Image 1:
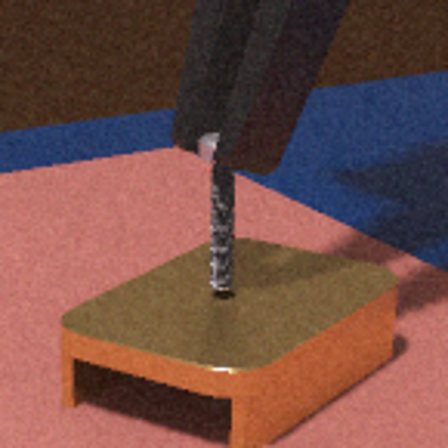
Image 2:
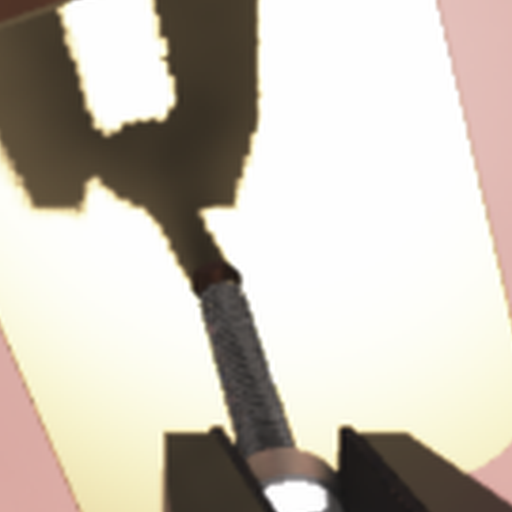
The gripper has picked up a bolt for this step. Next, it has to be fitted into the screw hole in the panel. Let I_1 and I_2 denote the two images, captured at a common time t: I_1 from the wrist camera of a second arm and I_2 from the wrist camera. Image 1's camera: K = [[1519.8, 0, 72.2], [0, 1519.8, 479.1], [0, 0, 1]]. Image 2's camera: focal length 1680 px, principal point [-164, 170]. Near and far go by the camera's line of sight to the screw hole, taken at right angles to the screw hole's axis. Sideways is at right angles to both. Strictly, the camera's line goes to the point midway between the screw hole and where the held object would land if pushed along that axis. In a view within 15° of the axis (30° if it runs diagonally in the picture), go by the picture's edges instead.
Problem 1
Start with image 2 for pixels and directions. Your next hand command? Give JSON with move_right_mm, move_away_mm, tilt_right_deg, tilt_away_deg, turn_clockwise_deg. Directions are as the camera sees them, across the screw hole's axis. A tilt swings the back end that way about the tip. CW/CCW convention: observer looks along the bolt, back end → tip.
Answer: {"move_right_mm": 0.0, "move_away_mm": -1.0, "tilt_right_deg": 1, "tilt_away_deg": 0, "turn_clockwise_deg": 0}
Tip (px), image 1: [221, 287]
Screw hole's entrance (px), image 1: [223, 294]
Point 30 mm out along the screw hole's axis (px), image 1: [227, 149]
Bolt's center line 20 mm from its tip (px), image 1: [222, 190]
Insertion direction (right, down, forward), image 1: [0.02, 0.89, 0.46]
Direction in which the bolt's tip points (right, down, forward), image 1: [0.03, 0.89, 0.45]
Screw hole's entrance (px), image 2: [216, 283]
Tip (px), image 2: [223, 302]
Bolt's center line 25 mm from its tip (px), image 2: [276, 477]
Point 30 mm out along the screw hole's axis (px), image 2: [287, 495]
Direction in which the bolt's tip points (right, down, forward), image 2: [0.02, -0.52, 0.86]
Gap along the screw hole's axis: 1.9 mm
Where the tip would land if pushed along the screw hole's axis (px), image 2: [219, 290]
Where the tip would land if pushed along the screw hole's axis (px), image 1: [221, 295]
